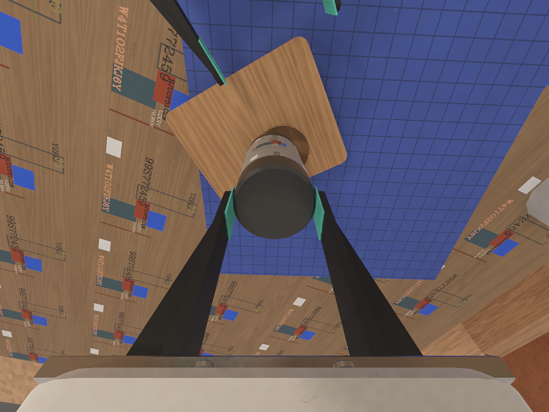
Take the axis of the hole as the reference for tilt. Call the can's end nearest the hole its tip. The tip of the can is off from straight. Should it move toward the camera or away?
toward
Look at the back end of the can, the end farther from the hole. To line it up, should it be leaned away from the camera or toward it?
Away
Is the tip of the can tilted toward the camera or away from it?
away
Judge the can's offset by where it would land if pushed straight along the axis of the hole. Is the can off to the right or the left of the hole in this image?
The left
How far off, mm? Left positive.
11.1 mm
